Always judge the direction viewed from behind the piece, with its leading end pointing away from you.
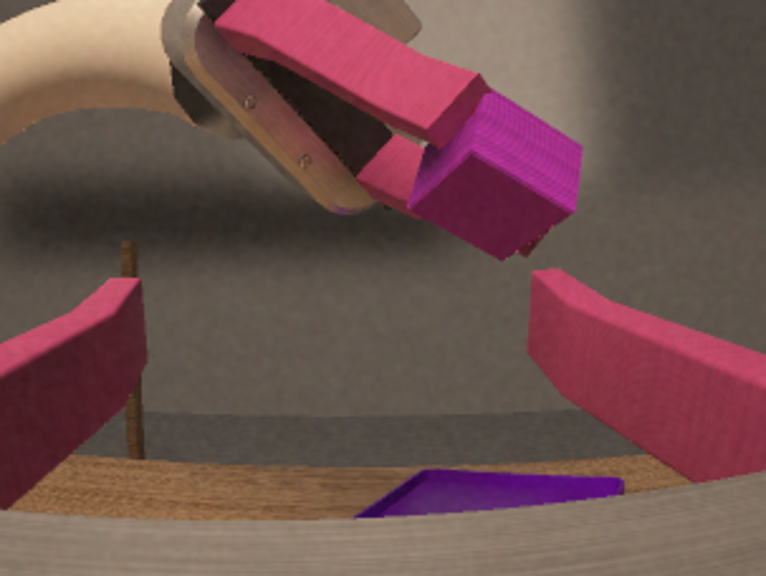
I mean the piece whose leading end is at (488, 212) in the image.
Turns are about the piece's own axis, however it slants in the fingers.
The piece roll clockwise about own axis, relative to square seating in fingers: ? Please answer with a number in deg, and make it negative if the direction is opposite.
27
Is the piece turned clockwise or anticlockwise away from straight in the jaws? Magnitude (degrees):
27° clockwise
